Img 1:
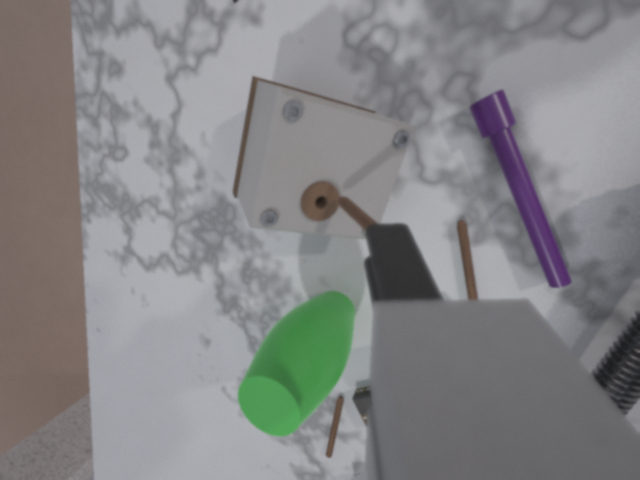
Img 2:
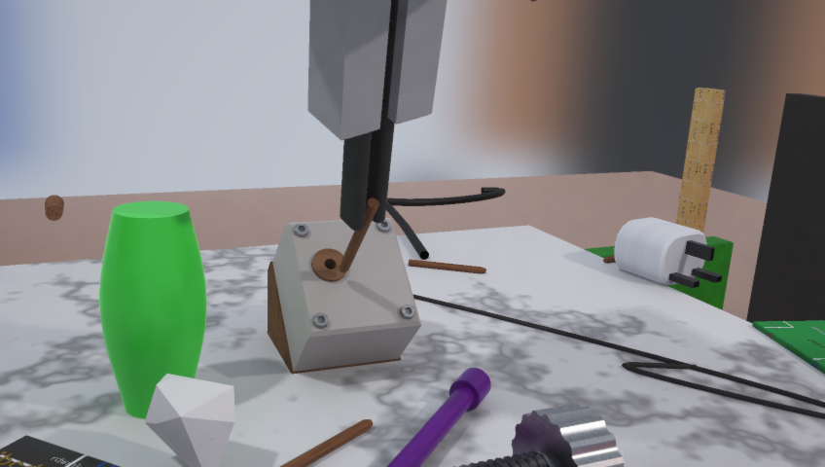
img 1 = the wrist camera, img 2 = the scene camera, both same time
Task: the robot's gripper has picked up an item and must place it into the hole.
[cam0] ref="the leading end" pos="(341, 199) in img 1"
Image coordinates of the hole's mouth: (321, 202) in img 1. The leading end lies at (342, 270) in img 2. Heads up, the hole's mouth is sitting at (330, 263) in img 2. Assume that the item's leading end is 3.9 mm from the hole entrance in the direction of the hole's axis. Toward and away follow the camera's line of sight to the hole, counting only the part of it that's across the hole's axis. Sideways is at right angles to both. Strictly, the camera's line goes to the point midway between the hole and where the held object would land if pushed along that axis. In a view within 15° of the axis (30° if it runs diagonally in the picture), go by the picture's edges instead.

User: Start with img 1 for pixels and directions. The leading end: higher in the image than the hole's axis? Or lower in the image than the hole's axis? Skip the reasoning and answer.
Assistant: Higher

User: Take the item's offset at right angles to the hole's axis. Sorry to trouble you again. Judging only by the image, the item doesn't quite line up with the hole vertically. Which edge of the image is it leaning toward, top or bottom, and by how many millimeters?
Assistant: Top, 5.7 mm

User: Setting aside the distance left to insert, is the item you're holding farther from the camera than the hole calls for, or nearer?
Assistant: Farther

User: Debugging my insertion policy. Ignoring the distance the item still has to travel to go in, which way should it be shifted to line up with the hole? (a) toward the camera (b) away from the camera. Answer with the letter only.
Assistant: a

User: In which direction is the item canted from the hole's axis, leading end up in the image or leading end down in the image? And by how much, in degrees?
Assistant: 0.0 degrees
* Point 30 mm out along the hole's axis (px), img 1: (356, 239)
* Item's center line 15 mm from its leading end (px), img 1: (359, 216)
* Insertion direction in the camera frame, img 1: [-0.34, -0.45, 0.83]
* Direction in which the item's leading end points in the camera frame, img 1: [-0.34, -0.45, 0.83]
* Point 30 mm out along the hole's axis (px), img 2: (347, 223)
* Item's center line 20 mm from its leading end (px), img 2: (354, 244)
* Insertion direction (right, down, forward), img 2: [-0.31, 0.54, 0.78]
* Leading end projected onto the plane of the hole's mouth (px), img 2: (340, 274)
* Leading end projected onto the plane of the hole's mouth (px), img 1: (337, 196)

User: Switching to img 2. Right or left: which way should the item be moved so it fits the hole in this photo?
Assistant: left
